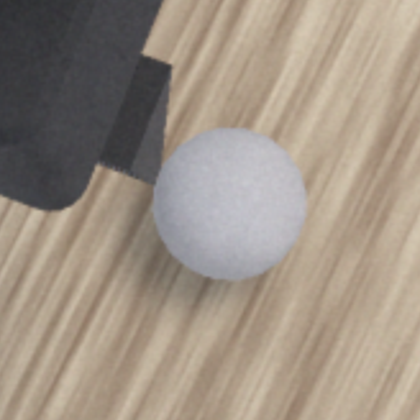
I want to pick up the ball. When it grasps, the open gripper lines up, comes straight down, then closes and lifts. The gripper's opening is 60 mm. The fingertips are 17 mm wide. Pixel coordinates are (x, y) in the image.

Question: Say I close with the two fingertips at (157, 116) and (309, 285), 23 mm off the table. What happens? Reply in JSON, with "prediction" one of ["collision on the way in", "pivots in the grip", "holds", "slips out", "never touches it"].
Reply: {"prediction": "holds"}
